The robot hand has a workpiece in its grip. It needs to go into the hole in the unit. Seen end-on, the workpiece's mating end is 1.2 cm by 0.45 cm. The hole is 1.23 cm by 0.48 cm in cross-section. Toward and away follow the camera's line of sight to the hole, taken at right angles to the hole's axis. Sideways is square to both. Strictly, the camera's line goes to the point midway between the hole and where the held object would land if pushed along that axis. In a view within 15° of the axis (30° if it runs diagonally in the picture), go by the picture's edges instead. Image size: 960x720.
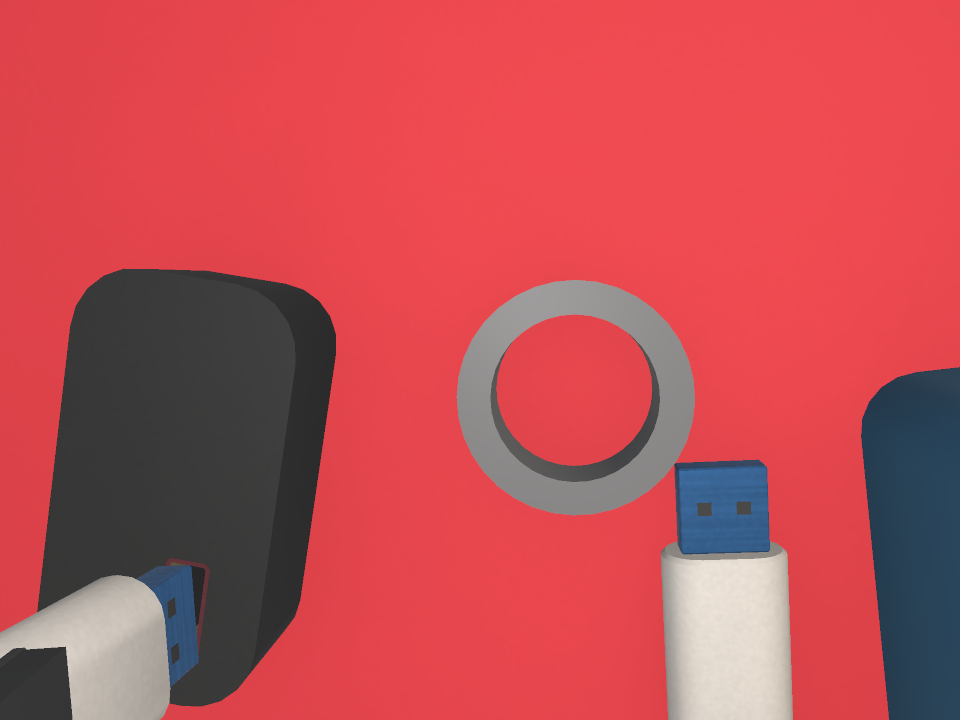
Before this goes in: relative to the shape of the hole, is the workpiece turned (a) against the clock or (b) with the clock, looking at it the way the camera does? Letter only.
a
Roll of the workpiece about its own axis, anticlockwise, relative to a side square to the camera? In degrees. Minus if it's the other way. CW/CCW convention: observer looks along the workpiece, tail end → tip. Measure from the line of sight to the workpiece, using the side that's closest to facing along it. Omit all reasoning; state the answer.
-33
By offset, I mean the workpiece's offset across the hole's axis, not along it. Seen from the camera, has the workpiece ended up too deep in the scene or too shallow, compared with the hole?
Too shallow
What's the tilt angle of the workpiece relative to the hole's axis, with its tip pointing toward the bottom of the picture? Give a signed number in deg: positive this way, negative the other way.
3
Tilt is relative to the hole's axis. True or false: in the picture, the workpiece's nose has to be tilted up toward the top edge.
True
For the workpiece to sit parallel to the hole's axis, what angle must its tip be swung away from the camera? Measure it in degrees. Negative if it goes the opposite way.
0
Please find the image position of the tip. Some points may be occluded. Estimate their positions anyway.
(178, 614)
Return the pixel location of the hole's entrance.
(182, 610)
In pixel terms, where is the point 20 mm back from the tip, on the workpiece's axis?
(82, 684)
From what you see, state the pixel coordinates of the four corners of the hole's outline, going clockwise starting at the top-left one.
(170, 561), (205, 568), (193, 658), (158, 651)
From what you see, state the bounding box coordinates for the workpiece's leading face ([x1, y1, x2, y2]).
[156, 564, 199, 663]
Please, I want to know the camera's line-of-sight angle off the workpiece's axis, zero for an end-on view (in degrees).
32°
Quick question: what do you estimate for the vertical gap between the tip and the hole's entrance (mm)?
8.2 mm
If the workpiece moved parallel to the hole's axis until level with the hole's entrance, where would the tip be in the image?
(206, 590)
